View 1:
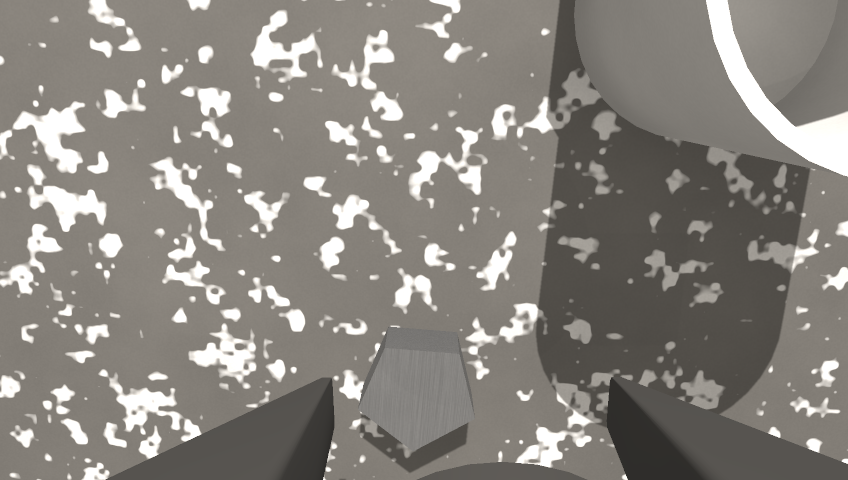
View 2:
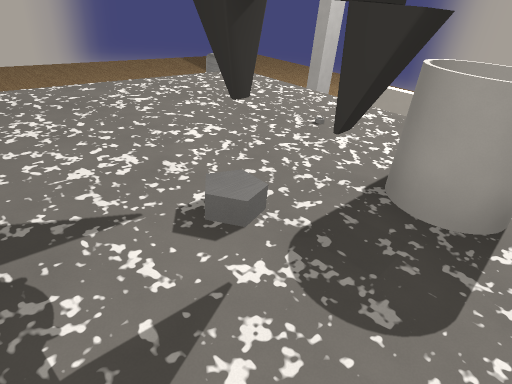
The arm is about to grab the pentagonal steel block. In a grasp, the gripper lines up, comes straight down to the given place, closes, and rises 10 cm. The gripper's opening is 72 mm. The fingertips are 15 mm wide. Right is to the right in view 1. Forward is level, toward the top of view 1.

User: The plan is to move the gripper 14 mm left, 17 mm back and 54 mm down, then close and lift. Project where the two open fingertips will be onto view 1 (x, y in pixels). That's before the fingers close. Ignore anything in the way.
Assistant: [320, 364] and [521, 364]

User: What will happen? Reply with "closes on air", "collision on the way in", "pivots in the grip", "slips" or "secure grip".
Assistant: secure grip
